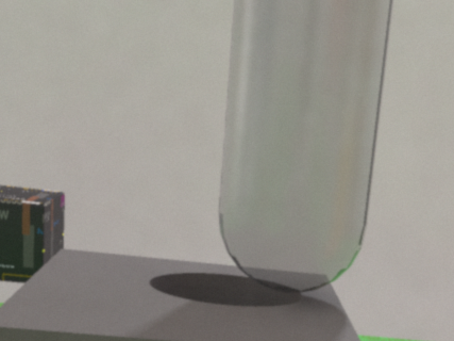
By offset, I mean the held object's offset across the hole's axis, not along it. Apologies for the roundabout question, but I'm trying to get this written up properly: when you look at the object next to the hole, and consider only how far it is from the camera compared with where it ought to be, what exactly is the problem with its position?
It's too close to the camera
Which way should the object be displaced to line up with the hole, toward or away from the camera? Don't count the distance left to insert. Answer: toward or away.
away
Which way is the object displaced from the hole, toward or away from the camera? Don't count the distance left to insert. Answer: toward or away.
toward
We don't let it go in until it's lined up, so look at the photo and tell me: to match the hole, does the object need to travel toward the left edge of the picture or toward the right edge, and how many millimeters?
Toward the left edge, 11.5 mm
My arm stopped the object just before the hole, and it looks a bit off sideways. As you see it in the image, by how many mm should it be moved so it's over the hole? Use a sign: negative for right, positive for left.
+11.5 mm
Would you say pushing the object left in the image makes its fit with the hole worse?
No
